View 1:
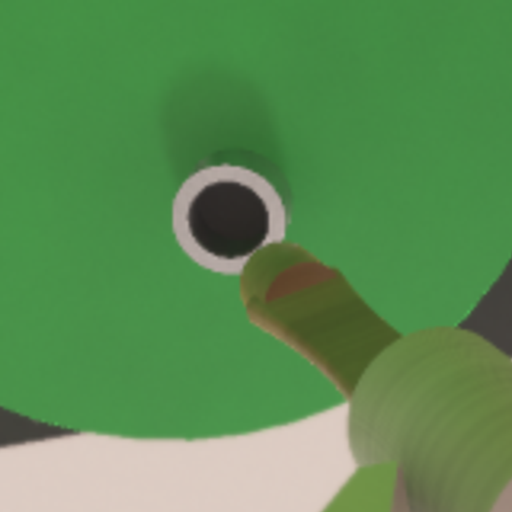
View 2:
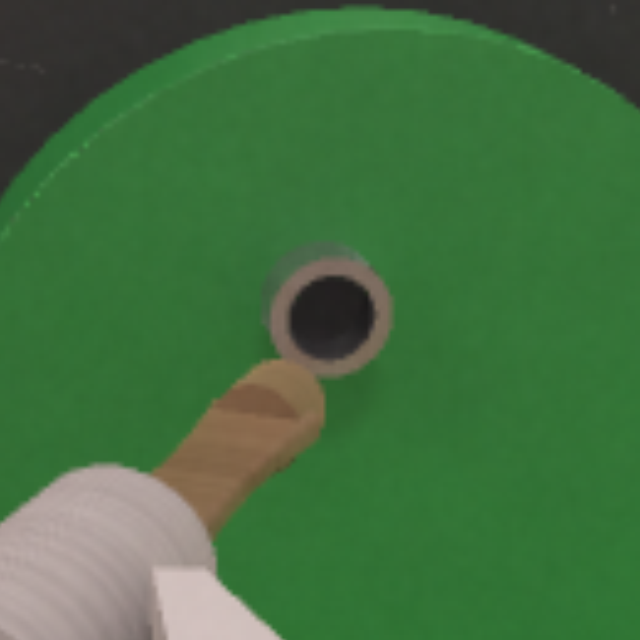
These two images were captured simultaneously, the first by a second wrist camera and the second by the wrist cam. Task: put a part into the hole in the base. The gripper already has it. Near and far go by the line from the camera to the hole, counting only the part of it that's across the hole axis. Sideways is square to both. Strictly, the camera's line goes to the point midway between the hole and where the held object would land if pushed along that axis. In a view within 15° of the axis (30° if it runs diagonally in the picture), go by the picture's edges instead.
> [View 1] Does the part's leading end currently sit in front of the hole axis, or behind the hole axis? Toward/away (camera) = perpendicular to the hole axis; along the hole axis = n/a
In front

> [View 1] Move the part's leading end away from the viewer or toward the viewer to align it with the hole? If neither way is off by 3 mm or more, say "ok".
Away

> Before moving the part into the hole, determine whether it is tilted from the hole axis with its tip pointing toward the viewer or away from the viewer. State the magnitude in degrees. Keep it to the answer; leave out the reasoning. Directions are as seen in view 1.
15° away

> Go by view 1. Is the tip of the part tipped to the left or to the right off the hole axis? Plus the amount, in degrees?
23° left

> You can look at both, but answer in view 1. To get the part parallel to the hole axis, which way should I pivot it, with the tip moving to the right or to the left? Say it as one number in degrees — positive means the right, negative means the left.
23

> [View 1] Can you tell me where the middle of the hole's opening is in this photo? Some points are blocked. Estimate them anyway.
[228, 219]

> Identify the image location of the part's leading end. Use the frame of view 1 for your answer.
[277, 279]

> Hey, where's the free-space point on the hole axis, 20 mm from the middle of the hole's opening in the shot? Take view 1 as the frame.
[199, 278]

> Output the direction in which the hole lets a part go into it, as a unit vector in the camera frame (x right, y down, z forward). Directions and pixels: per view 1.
[0.09, -0.28, 0.96]

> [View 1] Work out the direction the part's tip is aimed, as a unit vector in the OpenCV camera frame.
[-0.38, -0.19, 0.90]

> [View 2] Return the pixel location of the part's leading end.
[283, 403]

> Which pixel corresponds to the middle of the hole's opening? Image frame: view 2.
[331, 318]

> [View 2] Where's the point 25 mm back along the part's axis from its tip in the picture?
[198, 487]

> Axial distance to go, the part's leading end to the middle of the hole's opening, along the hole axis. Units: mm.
26 mm

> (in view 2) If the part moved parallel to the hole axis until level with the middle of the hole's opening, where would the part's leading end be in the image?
[244, 322]

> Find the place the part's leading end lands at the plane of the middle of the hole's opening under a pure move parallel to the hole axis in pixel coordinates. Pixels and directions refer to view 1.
[306, 203]

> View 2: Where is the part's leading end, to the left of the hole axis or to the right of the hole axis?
Left

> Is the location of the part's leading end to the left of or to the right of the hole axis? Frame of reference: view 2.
Left
